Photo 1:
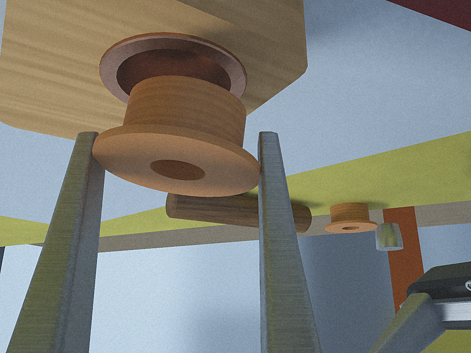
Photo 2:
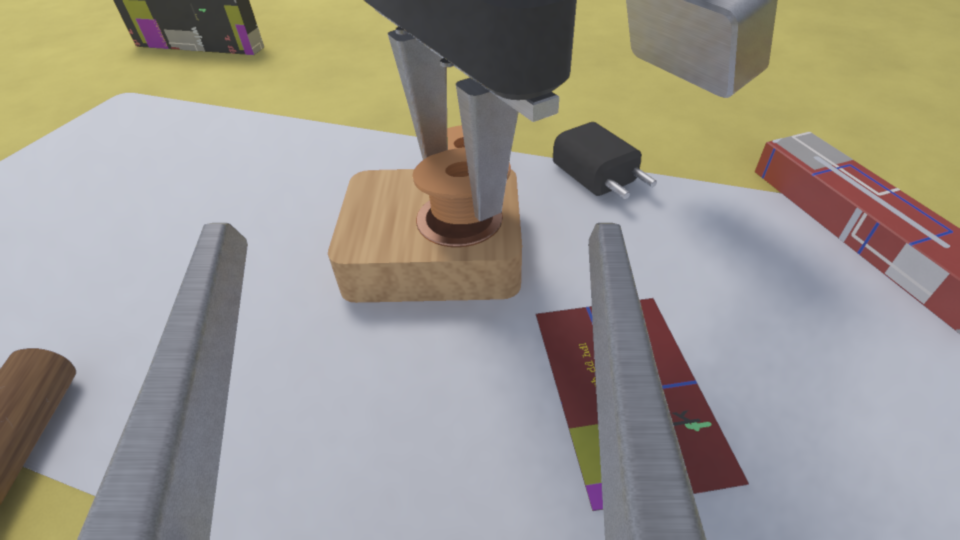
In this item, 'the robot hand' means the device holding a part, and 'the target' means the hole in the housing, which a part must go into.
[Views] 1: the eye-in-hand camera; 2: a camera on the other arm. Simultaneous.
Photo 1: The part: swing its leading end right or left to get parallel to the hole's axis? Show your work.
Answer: Leading end at [188, 109]
10 mm back along its center line: [182, 143]
If it were straight, that would be at [187, 143]
The difference has a component of 4.6 px left
At about 3.93 px/mm, that's 4.6 / 3.93 = 1.2 mm
Its back end leans asin(1.2 / 10) = 7° that way, so its leading end points right
Answer: left
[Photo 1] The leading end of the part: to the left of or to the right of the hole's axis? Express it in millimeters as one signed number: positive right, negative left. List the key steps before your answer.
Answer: Leading end at [188, 109], hole at [174, 83]
Gap along the axis ≈ 8.6 mm
Pushed straight in, it lands at [189, 81]
Its miss has a component of 14.9 px right
Scale that way ≈ 3.7 px/mm
Offset = 14.9 / 3.7 = 4.0 mm
Answer: 4.0
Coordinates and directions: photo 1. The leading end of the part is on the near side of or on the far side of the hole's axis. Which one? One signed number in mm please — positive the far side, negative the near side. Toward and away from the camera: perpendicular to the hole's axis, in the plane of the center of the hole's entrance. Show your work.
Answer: Photo 1: leading end at [188, 109], hole at [174, 83]
Photo 2: leading end at [465, 204], hole at [459, 216]
Let g be the gap along the axis, d the offset away from photo 1's camera, and s the offset to the right in photo 1
s ≈ 4.0 mm
In photo 1 it looks 6.2 mm out along the axis: 0.85 g + 0.52 d - 0.01 s = 6.2
In photo 2 it looks 3.2 mm across the axis (right is positive): -0.95 d + 0.32 s = 3.2
Solving: g = 8.6 mm, d = -2.0 mm
Answer: -2.0
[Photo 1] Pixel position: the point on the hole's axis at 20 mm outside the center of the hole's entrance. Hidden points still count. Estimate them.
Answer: [171, 151]
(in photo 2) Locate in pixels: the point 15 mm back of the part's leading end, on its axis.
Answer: [462, 174]
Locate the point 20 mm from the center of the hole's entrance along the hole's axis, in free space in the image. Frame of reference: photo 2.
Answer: [456, 179]
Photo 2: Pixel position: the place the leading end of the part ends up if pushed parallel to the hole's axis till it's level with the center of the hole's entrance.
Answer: [466, 220]
